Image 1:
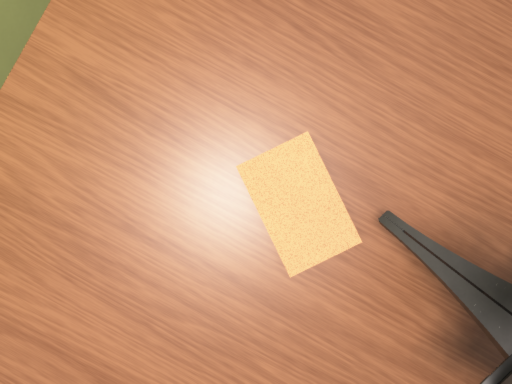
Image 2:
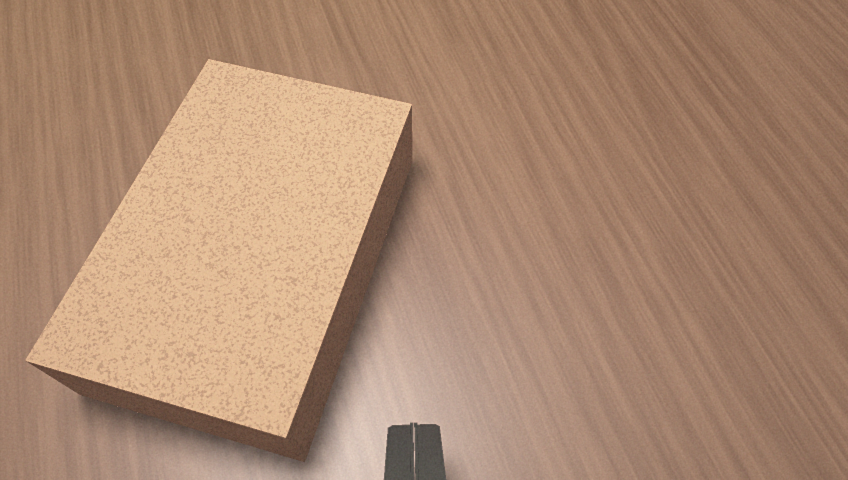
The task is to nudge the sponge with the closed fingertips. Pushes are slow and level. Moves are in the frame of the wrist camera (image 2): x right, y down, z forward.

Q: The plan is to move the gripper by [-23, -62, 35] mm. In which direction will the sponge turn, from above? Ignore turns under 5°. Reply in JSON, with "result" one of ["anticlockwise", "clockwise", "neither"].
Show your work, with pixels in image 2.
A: The push goes from [413, 433] to [338, 191].
In image 2, it goes mostly up.
The center of mass is at [252, 243]. Projected to the push's height, it's at [247, 231].
The push's line passes right of the center of mass.
Pushing up, right of the center of mass, turns it counterclockwise.
Answer: {"result": "anticlockwise"}

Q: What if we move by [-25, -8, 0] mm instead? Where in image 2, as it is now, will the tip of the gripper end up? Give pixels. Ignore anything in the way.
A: [310, 400]
